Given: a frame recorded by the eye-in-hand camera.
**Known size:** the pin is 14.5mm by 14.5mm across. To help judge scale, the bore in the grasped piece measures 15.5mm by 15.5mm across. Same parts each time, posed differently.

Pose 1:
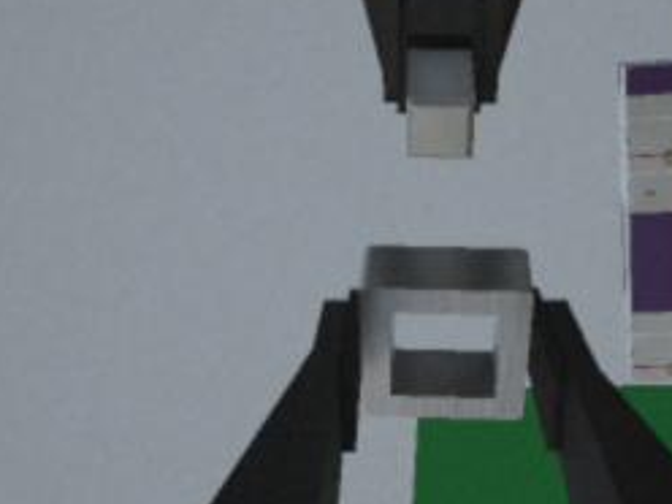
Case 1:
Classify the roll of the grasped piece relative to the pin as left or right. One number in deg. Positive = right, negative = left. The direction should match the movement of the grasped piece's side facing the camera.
0
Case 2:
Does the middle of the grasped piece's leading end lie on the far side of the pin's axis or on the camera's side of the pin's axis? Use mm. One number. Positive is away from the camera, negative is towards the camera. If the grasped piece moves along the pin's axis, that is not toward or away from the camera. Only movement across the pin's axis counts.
-4.8
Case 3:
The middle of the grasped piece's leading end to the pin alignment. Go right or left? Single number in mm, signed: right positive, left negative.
0.0
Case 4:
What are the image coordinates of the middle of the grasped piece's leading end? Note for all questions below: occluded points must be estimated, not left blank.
(444, 310)
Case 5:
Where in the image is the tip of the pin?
(440, 131)
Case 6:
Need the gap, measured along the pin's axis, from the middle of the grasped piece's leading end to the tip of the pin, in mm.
68.6

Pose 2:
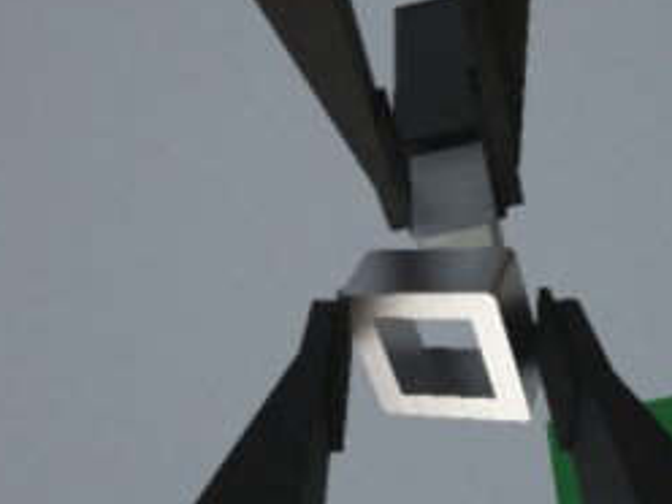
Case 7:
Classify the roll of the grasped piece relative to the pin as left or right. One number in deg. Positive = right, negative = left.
-2
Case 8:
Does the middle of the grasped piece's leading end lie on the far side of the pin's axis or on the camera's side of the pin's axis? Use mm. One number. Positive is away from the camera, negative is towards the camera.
-6.3
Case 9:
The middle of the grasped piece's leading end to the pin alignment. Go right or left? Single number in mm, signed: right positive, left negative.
1.6
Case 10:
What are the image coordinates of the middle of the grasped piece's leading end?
(456, 310)
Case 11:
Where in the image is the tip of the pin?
(462, 258)
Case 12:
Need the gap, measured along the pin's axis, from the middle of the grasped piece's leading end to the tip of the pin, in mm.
22.5

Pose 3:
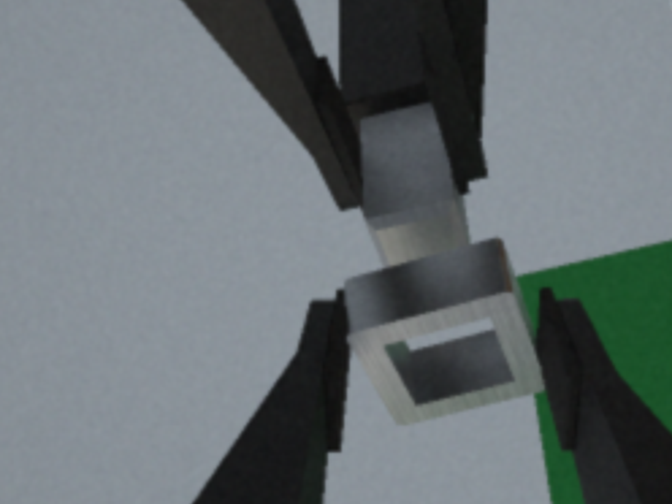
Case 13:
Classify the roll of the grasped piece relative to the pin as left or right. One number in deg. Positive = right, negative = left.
-3
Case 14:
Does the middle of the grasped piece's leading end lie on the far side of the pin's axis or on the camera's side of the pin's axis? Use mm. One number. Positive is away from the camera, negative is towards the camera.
1.7
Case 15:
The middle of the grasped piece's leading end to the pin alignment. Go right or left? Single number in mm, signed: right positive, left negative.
-2.5
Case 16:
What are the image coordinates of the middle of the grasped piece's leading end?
(443, 308)
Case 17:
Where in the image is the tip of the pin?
(420, 247)
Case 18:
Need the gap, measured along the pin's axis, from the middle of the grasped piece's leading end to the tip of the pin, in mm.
11.7

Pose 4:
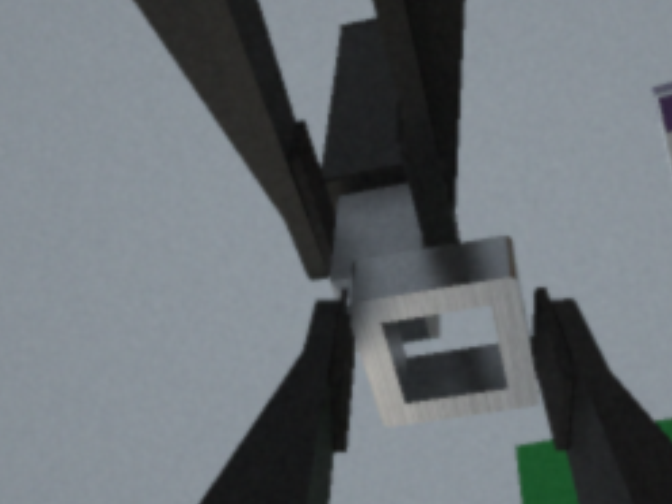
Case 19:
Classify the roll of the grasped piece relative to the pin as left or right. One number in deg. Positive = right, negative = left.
0
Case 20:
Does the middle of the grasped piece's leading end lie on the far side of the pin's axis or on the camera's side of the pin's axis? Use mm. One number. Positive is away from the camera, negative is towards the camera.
-2.1
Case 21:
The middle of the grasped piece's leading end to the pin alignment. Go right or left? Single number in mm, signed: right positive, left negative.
-9.1
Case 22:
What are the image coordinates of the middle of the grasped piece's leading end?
(445, 311)
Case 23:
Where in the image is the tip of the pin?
(386, 316)
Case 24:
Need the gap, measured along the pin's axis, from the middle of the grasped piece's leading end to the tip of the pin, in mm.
1.7

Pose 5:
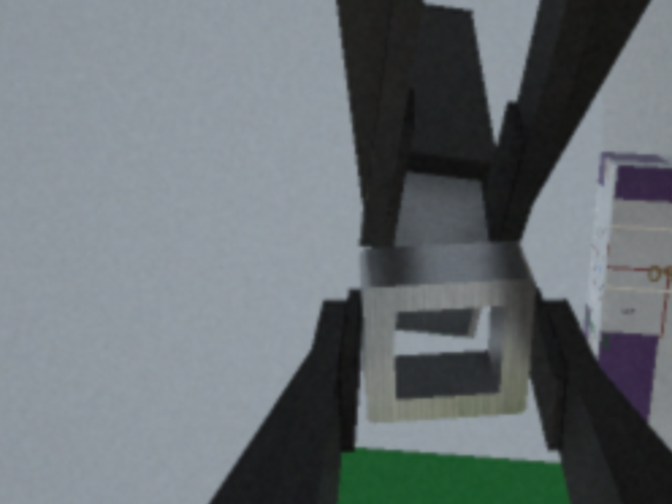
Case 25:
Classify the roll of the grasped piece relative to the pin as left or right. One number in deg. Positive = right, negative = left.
-8
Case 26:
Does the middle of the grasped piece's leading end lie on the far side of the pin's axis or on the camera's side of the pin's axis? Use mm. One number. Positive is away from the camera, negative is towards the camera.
0.1
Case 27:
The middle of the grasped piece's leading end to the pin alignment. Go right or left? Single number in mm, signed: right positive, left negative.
-0.3
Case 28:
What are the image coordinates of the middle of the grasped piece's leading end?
(439, 312)
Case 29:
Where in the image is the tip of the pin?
(437, 304)
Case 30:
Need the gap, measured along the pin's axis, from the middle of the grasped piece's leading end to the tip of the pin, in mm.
1.9

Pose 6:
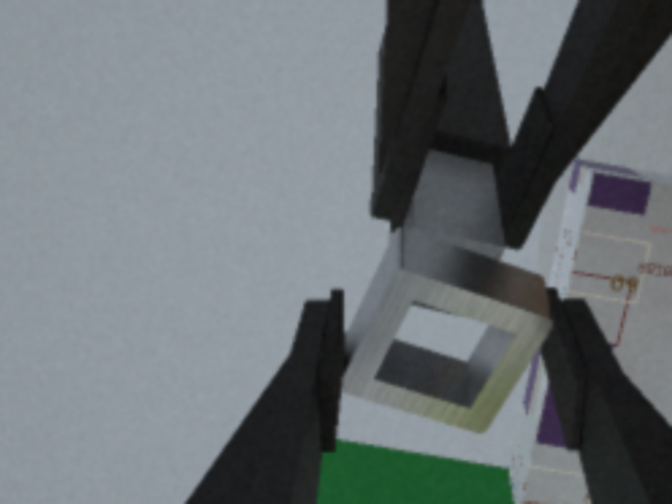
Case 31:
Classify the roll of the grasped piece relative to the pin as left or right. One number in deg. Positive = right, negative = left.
6
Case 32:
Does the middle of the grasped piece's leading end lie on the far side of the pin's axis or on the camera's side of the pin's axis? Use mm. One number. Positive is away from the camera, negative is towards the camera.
3.0
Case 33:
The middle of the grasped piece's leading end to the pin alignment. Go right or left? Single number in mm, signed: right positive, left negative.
1.0
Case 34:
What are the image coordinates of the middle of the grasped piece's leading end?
(441, 311)
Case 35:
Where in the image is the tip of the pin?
(446, 280)
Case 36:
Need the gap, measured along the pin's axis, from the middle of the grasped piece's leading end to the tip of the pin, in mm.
3.7

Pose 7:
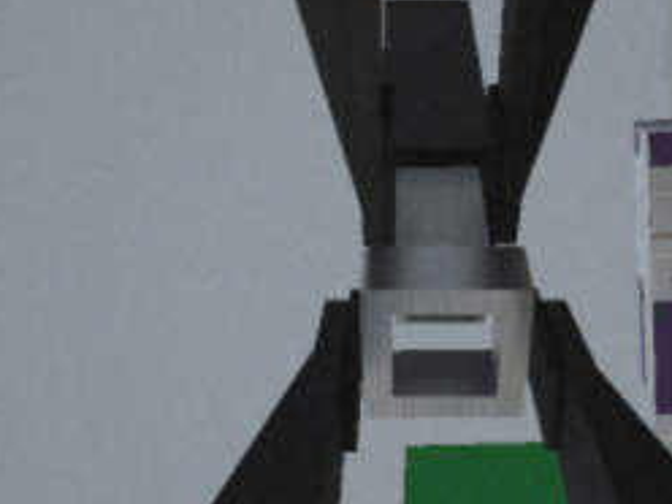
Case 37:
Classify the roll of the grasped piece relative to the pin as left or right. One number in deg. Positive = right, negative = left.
0
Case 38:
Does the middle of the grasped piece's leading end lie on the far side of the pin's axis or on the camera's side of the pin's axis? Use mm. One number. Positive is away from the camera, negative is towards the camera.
0.0
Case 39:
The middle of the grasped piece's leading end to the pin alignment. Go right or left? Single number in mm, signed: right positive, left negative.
0.0
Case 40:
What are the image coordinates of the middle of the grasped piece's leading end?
(442, 310)
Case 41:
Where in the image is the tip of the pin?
(441, 293)
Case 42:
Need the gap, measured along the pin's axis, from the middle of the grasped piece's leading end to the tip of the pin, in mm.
4.5
